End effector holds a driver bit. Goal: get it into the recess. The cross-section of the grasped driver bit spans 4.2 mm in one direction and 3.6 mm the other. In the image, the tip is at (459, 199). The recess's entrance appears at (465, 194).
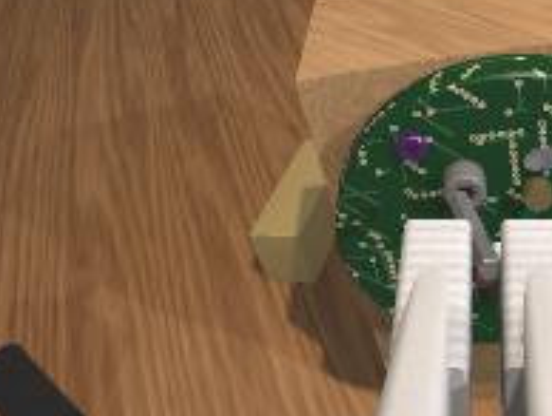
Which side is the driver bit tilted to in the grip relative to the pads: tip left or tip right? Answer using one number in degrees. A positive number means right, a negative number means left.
-9

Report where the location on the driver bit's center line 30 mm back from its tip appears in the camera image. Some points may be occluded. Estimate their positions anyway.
(483, 255)

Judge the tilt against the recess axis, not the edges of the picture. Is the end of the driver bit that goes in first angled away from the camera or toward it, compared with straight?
away

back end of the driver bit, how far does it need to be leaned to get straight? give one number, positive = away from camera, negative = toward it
+21°

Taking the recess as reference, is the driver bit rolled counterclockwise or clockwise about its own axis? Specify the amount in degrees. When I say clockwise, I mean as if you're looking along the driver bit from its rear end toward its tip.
Can't tell exactly from this view: somewhere between 32° clockwise and 11° counterclockwise. I'd look again from closer, or from another side.

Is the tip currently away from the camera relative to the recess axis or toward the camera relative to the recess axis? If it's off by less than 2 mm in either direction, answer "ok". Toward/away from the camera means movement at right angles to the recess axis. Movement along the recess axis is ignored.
Toward

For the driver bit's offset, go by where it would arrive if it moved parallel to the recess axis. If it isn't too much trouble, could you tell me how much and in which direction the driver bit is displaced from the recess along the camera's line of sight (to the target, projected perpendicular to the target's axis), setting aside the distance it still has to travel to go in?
6.2 mm toward the camera

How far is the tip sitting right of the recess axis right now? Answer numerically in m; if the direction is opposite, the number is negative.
-0.0013

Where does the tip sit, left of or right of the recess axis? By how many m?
Left, 0.0013 m

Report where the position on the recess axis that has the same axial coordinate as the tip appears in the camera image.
(467, 222)

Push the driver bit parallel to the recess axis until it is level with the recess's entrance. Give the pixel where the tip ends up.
(457, 171)

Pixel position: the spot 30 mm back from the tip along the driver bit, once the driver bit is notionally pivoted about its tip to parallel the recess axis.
(467, 312)
